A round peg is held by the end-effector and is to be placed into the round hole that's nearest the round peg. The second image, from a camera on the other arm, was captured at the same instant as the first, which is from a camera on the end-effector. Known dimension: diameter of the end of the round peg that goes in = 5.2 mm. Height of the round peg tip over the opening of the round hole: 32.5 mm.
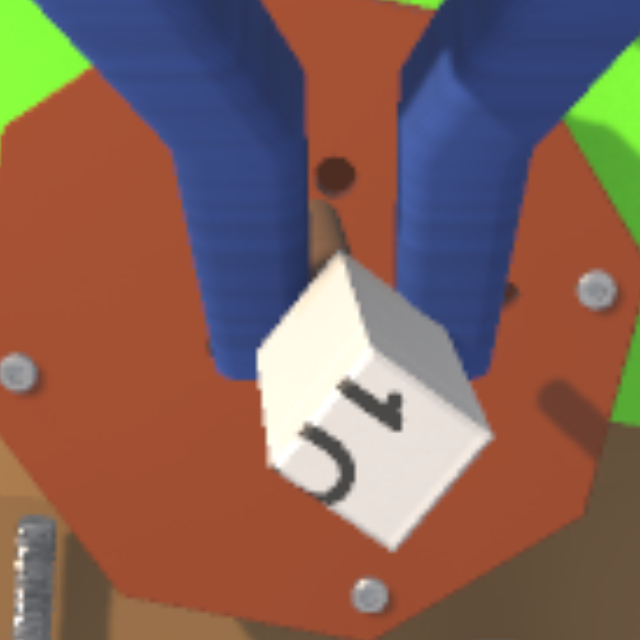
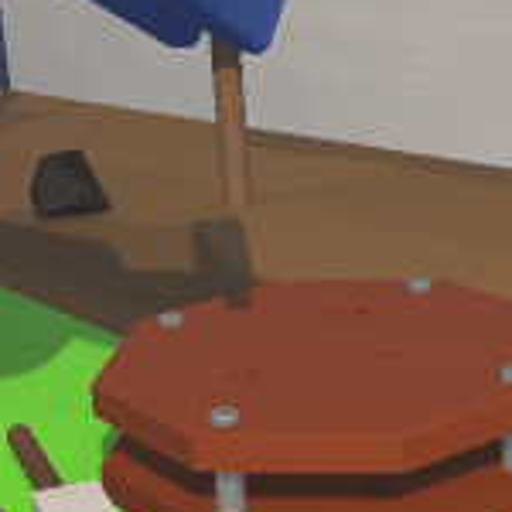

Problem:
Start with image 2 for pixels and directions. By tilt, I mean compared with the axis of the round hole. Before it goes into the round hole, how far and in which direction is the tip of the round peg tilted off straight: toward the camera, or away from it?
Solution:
7° toward the camera
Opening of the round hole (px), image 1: (335, 177)
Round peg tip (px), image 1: (316, 222)
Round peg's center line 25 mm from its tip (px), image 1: (334, 284)
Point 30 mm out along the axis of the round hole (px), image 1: (332, 214)
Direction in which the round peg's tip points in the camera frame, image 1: [-0.12, -0.42, 0.90]
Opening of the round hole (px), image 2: (242, 375)
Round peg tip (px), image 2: (238, 205)
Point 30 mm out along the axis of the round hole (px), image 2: (230, 218)
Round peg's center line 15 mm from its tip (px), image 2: (231, 119)
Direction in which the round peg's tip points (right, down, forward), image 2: [0.08, 0.96, 0.28]
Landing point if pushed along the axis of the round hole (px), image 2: (251, 376)
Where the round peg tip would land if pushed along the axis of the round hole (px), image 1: (322, 181)

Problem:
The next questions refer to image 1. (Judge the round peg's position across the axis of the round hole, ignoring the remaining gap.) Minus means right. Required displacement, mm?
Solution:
-1.7 mm

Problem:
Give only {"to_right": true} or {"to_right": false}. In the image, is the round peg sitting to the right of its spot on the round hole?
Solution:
{"to_right": false}

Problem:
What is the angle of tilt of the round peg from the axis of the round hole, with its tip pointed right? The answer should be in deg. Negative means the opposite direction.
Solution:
-5

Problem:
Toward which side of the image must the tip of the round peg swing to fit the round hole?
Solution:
Right
